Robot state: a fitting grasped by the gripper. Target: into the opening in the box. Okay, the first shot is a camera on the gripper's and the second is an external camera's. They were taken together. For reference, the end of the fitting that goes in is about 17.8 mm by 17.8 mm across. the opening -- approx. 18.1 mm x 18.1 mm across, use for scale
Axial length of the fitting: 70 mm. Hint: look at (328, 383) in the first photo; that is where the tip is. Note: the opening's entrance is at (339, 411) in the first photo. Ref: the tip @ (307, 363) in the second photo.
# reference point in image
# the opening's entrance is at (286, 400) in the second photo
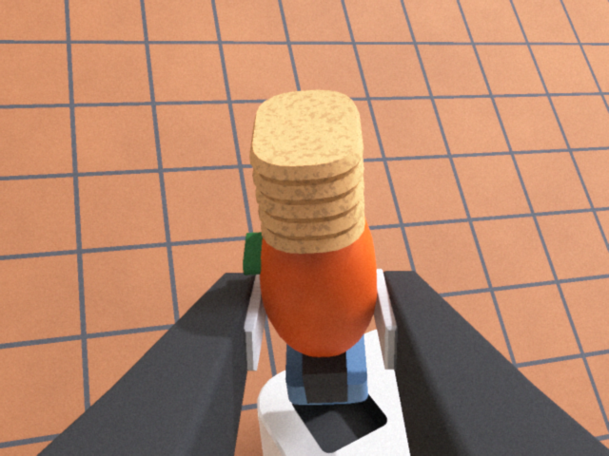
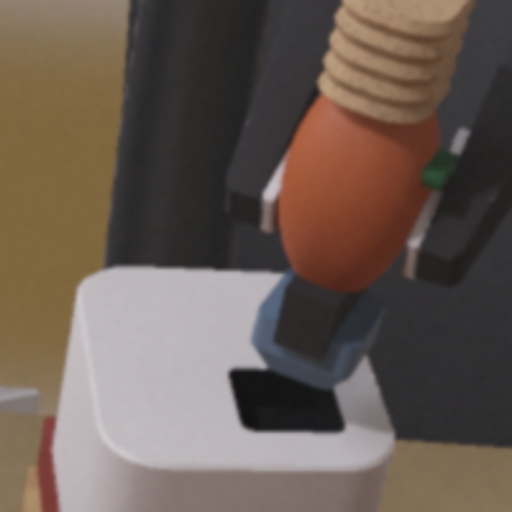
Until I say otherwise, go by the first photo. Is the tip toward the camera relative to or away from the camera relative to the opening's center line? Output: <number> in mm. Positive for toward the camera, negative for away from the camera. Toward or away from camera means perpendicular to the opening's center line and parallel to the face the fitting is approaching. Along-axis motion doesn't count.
-1.1

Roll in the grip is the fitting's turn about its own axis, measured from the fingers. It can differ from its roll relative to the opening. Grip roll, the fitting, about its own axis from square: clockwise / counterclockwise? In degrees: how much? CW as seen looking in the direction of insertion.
0 deg

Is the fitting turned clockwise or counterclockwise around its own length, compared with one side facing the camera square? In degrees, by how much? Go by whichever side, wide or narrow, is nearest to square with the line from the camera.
Clockwise, 3 deg

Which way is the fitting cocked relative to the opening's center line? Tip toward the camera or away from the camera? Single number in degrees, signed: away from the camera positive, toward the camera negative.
2

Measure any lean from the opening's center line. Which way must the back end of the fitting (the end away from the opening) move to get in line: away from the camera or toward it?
Away from the camera

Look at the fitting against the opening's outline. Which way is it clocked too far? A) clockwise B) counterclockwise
A

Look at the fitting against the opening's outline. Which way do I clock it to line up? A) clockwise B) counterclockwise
B

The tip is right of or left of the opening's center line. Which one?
Left

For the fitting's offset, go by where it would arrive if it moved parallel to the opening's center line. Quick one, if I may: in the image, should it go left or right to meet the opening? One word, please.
right

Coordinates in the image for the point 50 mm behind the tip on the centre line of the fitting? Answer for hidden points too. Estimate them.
(313, 218)

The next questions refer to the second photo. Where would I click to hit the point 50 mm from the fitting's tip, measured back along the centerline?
(380, 100)

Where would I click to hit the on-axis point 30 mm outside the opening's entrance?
(318, 249)

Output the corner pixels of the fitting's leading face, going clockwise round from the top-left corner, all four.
(286, 335), (349, 359), (328, 391), (263, 367)

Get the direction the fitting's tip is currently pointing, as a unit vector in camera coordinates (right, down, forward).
[-0.27, 0.88, 0.38]

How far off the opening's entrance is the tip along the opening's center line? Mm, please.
9.1 mm

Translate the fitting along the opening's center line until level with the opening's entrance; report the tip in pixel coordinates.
(297, 407)

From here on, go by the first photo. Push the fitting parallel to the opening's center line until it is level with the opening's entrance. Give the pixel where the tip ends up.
(328, 407)

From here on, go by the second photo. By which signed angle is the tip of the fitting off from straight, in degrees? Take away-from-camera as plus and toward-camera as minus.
-2°

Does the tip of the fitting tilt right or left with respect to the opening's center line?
Left

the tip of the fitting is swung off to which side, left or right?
left

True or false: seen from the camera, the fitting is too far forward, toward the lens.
True

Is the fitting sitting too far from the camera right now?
No
